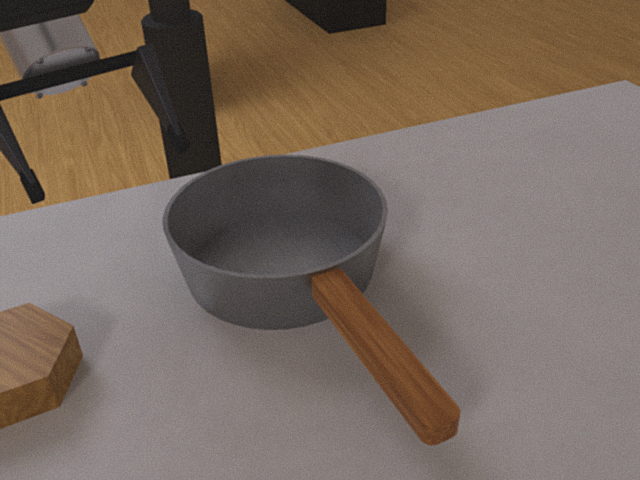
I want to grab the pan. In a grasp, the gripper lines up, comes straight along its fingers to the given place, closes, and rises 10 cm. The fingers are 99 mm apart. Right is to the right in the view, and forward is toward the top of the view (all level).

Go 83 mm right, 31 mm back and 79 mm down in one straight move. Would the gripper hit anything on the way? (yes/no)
yes
